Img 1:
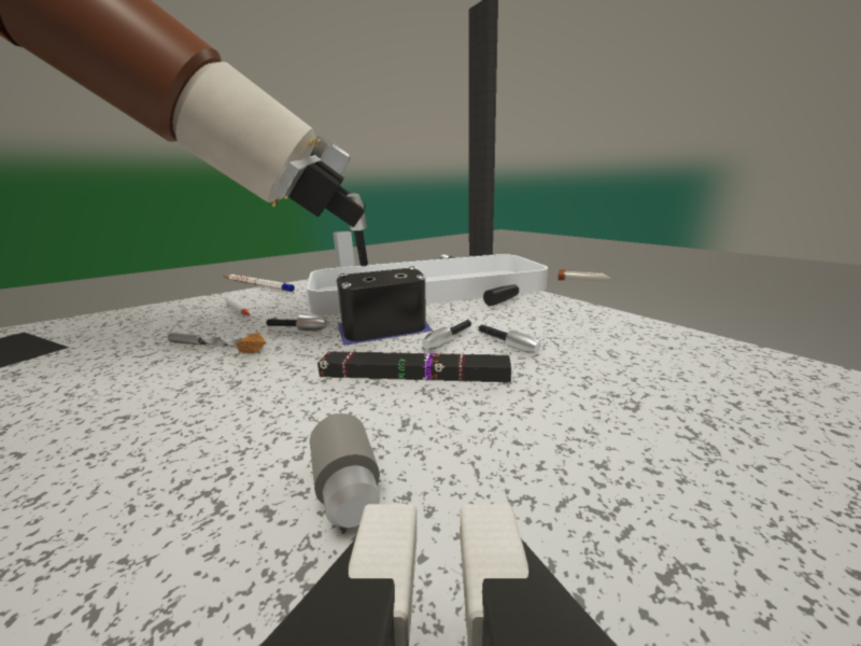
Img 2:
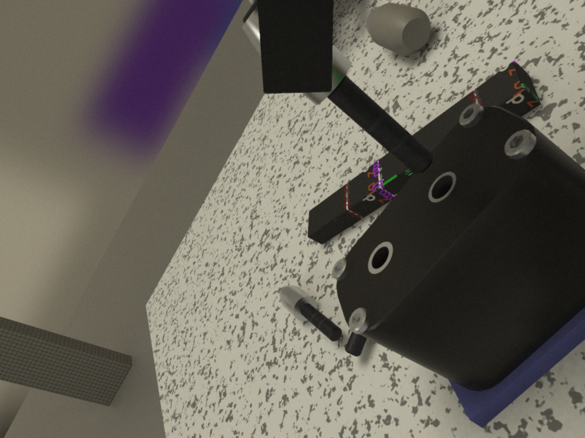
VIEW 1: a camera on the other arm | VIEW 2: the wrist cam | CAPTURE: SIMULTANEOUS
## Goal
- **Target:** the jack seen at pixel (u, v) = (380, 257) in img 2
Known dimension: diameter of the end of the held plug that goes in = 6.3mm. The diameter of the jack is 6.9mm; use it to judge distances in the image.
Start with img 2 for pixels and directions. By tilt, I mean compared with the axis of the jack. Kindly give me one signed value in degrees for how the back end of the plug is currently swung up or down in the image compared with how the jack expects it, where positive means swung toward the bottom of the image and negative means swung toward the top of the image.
-6°
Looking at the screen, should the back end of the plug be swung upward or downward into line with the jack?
downward
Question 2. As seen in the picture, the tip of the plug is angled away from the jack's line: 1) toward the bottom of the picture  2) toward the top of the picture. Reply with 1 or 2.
1
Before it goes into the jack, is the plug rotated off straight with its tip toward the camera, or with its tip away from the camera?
It's rotated with its tip toward the camera.
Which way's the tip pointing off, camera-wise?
Toward the camera.
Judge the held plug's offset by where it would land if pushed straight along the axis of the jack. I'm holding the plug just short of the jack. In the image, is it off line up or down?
up
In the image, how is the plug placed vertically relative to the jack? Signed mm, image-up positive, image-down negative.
+26 mm
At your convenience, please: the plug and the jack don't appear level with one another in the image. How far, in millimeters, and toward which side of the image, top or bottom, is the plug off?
Toward the top, 26 mm
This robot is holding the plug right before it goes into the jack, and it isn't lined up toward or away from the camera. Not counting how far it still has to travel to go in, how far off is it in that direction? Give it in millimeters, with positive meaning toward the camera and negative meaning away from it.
+10 mm
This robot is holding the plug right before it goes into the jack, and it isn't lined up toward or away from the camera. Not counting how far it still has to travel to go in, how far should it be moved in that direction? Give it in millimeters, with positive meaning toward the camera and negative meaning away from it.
-10 mm
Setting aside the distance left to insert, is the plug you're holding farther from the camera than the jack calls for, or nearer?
Nearer
